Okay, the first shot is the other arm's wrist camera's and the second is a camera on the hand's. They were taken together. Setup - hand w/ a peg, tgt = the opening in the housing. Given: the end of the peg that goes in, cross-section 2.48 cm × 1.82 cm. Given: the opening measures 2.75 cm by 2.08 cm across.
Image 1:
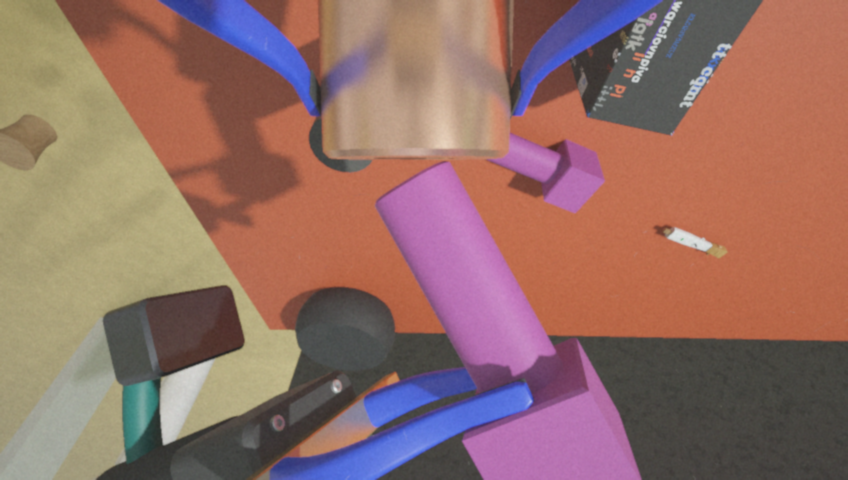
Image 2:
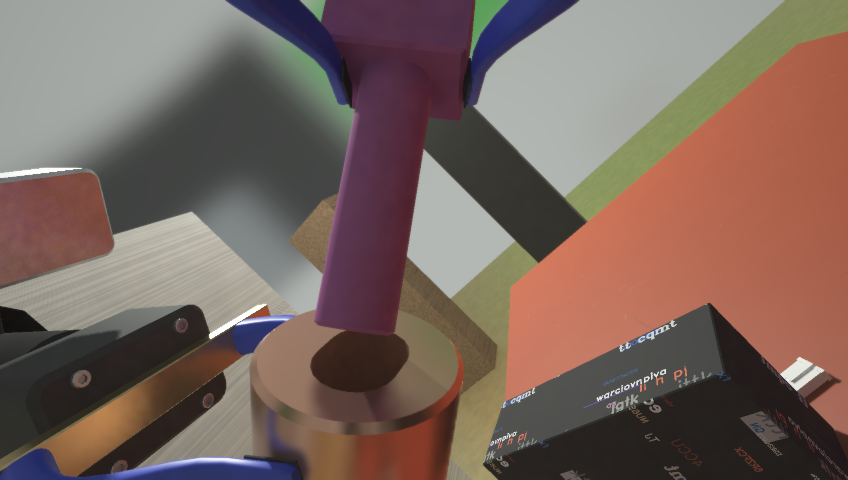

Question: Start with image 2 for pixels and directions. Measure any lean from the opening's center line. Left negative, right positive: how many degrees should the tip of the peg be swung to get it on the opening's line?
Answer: 6°
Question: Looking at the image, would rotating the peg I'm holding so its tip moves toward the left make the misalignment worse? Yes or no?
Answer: Yes
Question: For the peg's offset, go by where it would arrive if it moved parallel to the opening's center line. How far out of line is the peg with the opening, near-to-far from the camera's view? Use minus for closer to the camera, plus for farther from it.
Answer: +1 mm
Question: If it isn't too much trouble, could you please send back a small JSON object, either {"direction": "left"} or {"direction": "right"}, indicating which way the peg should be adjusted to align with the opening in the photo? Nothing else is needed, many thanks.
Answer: {"direction": "right"}
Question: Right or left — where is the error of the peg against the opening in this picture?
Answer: Left
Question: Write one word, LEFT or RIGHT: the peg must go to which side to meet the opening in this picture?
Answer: RIGHT
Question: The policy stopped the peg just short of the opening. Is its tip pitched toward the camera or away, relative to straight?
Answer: Its tip is pitched toward the camera.
